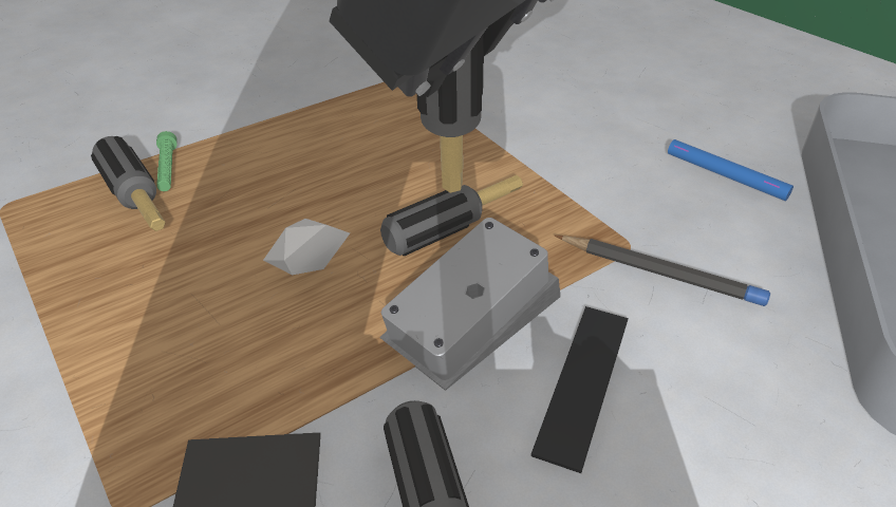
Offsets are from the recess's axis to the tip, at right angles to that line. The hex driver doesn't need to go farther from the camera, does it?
No, it doesn't.
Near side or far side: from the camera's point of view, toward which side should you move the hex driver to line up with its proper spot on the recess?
Near side
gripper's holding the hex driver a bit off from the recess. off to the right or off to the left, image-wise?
to the left
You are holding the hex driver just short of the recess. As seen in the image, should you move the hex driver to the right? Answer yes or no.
Yes
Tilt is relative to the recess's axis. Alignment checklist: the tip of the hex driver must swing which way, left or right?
right
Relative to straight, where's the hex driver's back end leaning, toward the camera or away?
It's leaning toward the camera.
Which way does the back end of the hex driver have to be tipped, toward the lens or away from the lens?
Away from the lens
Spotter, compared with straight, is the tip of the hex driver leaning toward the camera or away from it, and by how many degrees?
Away from the camera, 3°
